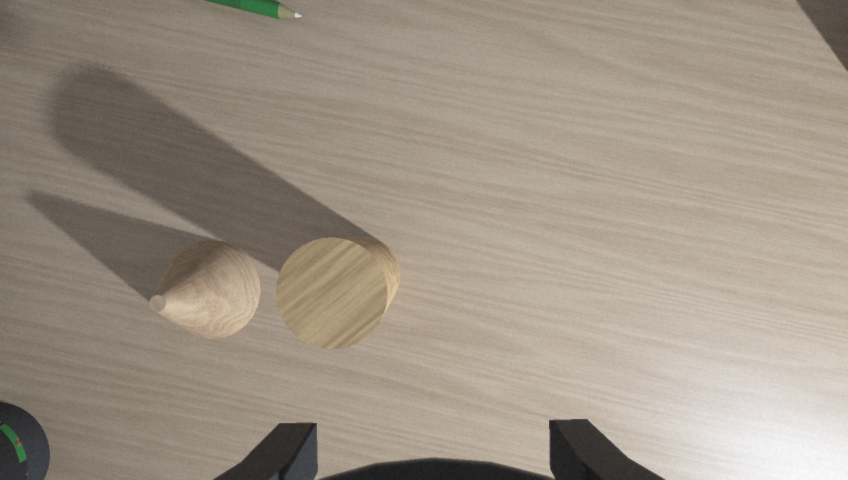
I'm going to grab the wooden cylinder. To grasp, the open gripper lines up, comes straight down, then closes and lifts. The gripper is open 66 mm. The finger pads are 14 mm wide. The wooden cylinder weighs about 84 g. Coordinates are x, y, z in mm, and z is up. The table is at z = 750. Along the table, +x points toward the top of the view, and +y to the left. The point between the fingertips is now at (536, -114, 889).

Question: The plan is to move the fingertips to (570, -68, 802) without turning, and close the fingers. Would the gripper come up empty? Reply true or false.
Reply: false

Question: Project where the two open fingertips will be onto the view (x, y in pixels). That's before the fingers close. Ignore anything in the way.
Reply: (270, 288) and (406, 286)

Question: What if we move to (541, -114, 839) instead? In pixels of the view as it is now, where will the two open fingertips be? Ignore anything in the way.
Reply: (351, 373) and (516, 371)

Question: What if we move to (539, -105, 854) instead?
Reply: (319, 391) and (499, 389)

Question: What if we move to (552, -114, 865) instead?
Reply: (338, 366) and (532, 364)

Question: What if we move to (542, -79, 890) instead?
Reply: (195, 427) and (427, 424)

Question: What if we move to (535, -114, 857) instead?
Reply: (340, 406) and (524, 404)

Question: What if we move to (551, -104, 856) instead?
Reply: (314, 363) and (497, 360)

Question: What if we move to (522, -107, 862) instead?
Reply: (320, 449) and (509, 447)

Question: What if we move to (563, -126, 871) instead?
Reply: (368, 338) and (570, 335)
